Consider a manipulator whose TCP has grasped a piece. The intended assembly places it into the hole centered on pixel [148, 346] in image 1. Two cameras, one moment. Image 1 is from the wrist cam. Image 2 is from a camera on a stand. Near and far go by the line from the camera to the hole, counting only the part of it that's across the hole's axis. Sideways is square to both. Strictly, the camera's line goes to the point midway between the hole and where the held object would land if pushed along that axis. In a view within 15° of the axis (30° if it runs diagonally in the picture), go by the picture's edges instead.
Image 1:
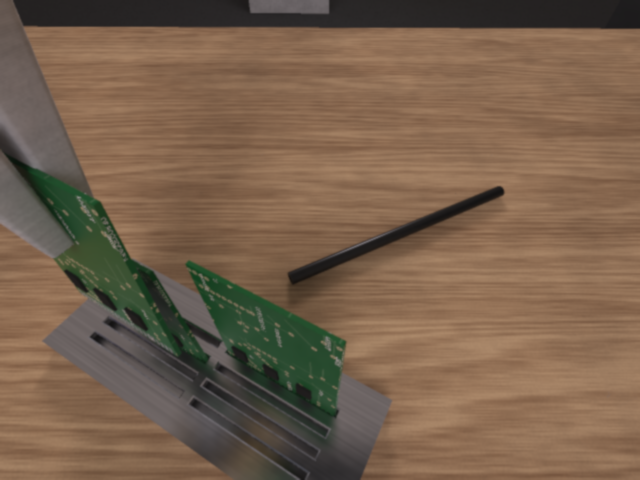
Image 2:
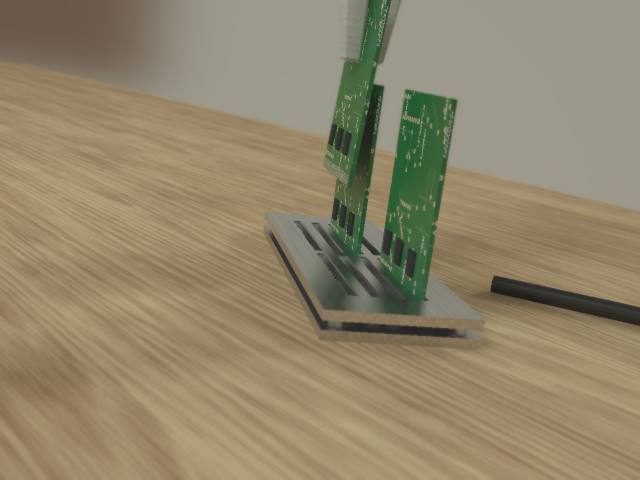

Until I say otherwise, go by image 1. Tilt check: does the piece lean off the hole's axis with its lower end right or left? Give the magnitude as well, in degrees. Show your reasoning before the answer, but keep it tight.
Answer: Lower end at (128, 321)
50 mm back along its center line: (59, 220)
If it were straight, that would be at (45, 229)
The difference has a component of 16.5 px right
At about 4.66 px/mm, that's 16.5 / 4.66 = 3.5 mm
Its top leans asin(3.5 / 50) = 4° that way, so its lower end points left
Answer: left, 4°
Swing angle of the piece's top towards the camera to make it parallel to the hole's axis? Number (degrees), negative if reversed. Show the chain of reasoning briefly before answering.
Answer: If it were straight, the piece would be seen about 37° from end-on
It's seen about 38° from end-on
Its top leans 38 - 37 = 1° away from the camera, so its lower end points towards the camera
Answer: 1
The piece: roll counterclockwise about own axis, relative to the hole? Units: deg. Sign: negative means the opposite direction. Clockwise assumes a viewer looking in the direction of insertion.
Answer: -1
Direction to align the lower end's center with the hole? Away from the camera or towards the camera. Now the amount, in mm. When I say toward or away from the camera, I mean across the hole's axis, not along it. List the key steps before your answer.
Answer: Image 1: lower end at (128, 321), hole at (148, 346)
Image 2: lower end at (336, 176), hole at (326, 236)
Let g be the gap along the axis, d the offset away from image 1's camera, and s the offset to the right in image 1
s ≈ 0.7 mm
In image 1 it looks 11.1 mm out along the axis: 0.54 g + 0.84 d = 11.1
In image 2 it looks 23.6 mm out along the axis: 0.98 g + 0.21 d = 23.6
Solving: g = 24.6 mm, d = -2.6 mm
Answer: away, 2.6 mm
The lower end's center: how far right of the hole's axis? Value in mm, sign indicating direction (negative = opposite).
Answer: 0.7
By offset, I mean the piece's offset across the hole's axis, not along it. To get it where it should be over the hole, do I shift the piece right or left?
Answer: left
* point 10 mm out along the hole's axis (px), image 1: (138, 336)
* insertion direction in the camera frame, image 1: [0.00, 0.63, 0.78]
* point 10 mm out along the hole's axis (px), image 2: (329, 211)
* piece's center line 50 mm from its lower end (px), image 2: (363, 45)
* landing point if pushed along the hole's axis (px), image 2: (327, 238)
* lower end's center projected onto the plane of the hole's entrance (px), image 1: (153, 349)
